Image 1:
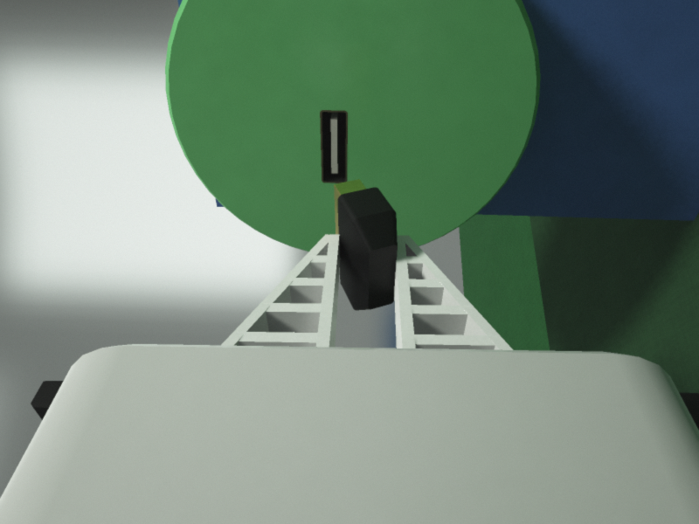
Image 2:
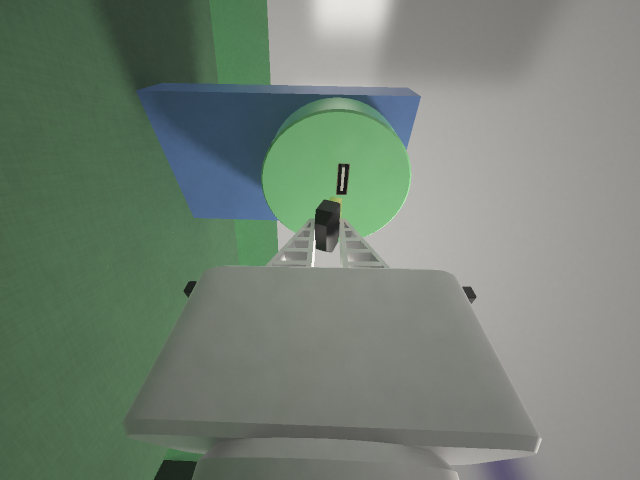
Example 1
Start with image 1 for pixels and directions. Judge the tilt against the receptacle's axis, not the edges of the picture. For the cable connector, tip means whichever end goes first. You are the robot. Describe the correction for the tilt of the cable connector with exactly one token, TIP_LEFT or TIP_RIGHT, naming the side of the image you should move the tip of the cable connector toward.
TIP_RIGHT

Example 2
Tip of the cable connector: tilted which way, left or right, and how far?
22° to the left

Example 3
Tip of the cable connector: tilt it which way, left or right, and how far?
22° to the right

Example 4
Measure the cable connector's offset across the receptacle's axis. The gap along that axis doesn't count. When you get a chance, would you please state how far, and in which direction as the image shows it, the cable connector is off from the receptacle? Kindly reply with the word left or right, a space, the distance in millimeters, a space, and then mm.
right 6.1 mm

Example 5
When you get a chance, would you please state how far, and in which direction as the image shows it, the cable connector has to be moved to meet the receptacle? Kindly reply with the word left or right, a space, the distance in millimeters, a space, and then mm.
left 6.1 mm

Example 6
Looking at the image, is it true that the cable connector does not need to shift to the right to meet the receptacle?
Yes

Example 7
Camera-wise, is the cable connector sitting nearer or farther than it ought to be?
nearer
